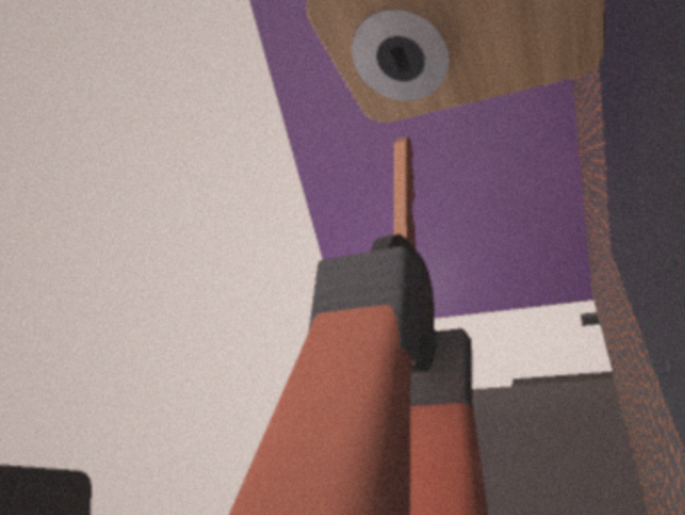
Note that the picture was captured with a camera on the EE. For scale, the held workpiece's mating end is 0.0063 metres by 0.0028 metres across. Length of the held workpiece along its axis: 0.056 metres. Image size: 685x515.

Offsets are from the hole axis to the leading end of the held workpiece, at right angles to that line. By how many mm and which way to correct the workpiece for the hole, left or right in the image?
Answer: 2.1 mm left
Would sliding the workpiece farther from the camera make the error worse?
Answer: Yes
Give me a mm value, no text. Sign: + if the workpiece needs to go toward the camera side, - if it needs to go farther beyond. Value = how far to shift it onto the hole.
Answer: 4.2
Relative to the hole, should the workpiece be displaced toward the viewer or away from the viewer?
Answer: Toward the viewer
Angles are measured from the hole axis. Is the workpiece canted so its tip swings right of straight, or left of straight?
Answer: Left
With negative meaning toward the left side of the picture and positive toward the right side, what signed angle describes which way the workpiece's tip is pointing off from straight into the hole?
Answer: -3°
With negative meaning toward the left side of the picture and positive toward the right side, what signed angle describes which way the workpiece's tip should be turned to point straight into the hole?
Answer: +3°
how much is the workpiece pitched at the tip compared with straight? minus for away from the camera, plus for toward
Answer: +6°
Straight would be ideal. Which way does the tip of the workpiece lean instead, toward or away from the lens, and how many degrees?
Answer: Toward the lens, 6°
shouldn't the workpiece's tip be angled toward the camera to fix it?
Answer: no
